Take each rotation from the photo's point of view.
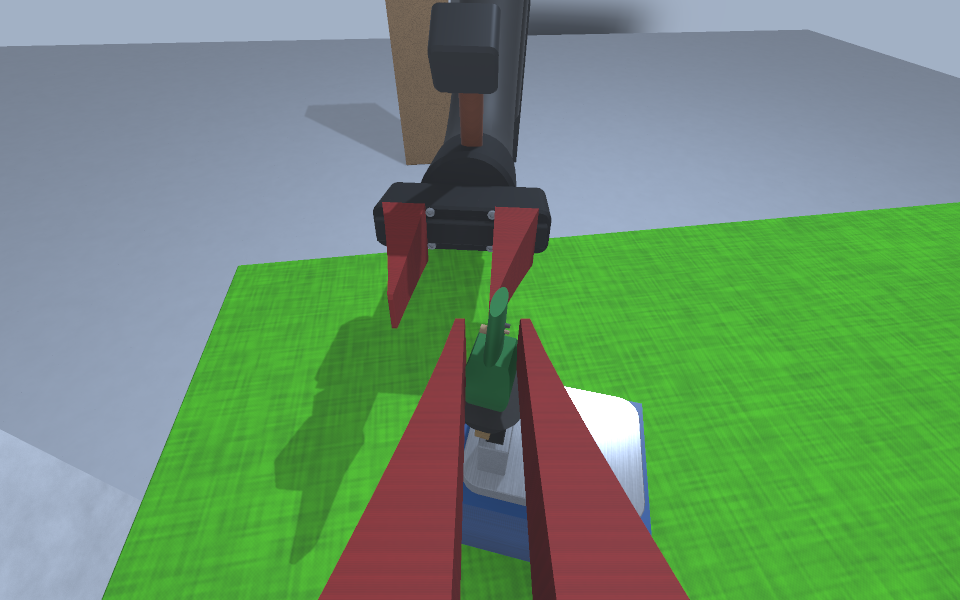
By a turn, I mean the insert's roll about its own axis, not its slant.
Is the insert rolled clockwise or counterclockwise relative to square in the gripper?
Clockwise
